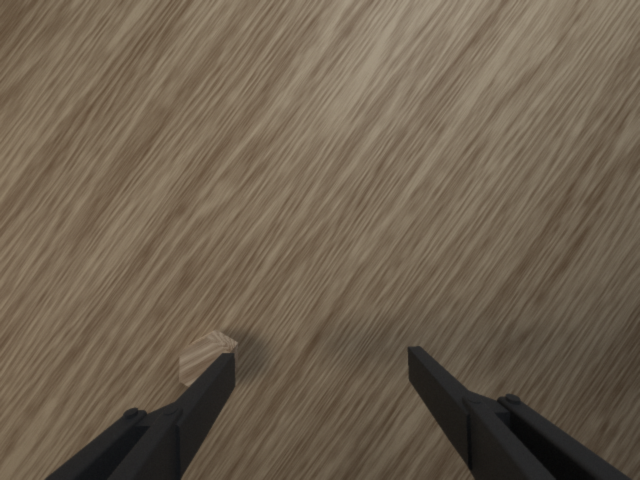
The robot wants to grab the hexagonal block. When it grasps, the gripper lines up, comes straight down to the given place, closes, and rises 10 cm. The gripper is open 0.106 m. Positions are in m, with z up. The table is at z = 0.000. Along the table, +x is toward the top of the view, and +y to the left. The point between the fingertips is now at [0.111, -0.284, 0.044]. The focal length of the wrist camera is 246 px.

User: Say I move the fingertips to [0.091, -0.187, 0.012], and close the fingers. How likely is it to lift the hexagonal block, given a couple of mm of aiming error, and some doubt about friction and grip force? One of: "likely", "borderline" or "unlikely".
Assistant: likely

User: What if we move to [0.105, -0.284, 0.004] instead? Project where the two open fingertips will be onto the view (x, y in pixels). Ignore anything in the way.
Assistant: [252, 351] and [389, 347]

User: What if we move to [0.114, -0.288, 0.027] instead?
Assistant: [250, 352] and [406, 346]

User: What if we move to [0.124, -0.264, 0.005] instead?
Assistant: [227, 327] and [364, 322]
